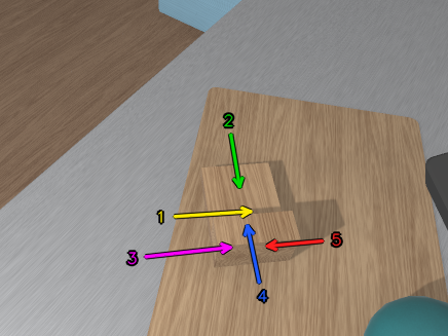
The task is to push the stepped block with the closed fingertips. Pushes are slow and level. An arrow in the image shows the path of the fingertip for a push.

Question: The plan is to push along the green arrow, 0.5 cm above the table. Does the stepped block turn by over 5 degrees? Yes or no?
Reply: No
